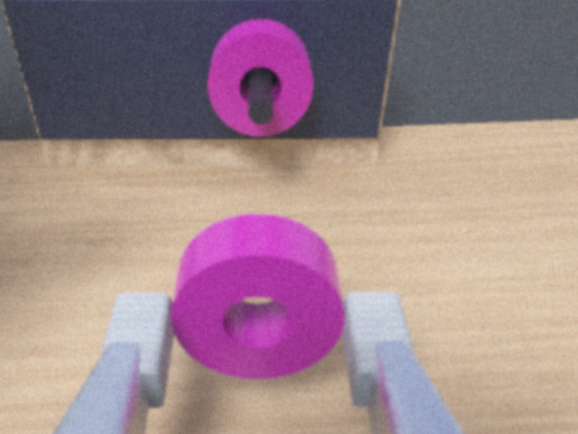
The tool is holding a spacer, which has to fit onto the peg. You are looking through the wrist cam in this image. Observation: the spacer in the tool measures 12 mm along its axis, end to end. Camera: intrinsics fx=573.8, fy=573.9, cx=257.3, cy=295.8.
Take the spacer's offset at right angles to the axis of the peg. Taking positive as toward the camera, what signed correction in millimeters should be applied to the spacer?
+4 mm
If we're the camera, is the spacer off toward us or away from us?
away from us
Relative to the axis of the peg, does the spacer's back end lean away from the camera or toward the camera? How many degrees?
0°
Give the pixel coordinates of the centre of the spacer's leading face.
(257,279)
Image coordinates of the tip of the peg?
(260,112)
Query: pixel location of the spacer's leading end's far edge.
(258,334)
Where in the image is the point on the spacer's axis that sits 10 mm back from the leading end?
(257,316)
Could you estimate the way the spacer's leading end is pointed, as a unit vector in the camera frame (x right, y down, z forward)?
[0.00, -0.67, 0.74]
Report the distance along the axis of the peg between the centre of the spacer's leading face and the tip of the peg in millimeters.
64 mm
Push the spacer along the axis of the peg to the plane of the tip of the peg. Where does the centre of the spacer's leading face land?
(257,125)
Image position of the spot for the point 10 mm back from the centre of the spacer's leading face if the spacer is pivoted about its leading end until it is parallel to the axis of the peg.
(257,316)
